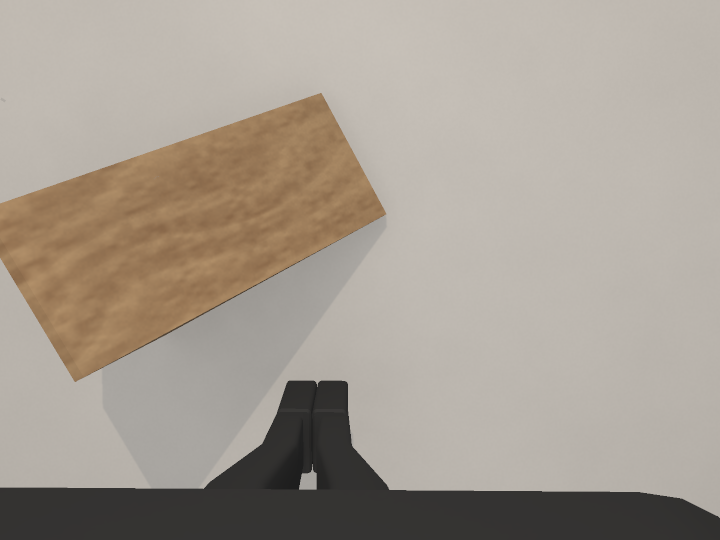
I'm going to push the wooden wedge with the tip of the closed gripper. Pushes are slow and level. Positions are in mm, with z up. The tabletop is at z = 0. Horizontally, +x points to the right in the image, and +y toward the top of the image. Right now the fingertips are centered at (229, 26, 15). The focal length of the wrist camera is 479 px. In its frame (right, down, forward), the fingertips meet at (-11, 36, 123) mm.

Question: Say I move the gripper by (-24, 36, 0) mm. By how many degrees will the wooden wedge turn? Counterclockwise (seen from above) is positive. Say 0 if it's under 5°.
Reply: 0

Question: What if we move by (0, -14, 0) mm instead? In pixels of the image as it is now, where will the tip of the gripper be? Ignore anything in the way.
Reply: (318, 462)
